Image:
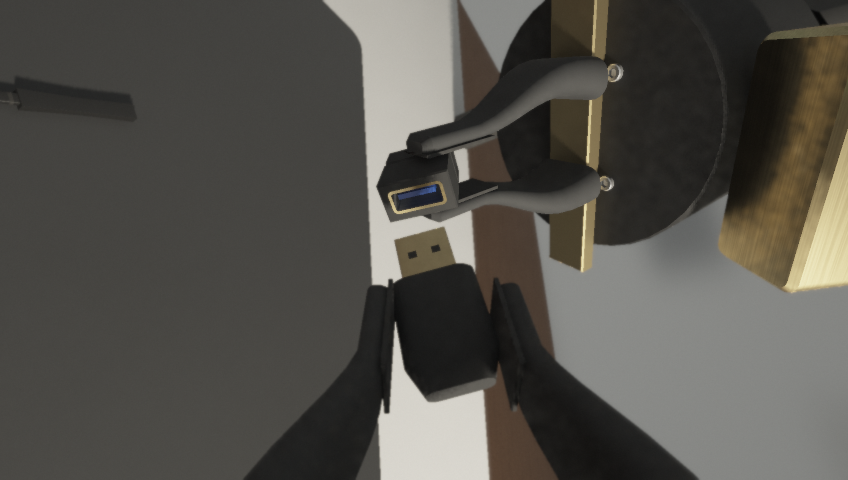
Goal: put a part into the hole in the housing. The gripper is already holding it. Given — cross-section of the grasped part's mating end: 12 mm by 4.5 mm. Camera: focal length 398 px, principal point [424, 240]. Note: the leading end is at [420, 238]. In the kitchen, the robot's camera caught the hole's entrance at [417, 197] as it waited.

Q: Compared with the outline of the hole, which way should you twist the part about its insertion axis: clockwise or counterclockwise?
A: Twist it counterclockwise.
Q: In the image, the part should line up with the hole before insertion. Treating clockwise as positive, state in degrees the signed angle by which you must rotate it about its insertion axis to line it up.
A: -6°
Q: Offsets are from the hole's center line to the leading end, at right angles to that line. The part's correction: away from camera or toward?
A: Toward the camera.
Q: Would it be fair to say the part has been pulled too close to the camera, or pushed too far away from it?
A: pushed
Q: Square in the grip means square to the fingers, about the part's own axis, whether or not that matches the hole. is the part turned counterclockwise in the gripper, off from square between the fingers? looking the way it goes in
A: yes
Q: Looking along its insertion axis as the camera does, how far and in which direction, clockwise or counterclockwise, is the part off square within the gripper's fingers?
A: It's 10° counterclockwise off square in the fingers.
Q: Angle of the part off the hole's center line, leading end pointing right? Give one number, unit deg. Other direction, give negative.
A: -19
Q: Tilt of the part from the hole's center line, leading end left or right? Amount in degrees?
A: Left, 19°
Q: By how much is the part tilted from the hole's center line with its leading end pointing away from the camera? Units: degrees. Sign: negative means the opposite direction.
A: -15
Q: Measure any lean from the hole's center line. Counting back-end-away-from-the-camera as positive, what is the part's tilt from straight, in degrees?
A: 15 degrees
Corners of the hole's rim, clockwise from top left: [390, 194], [438, 183], [444, 201], [396, 211]
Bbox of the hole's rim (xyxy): [390, 183, 444, 211]
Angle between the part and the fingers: 24°
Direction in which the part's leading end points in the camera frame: [-0.21, -0.76, 0.61]
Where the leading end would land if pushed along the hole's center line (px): [424, 215]
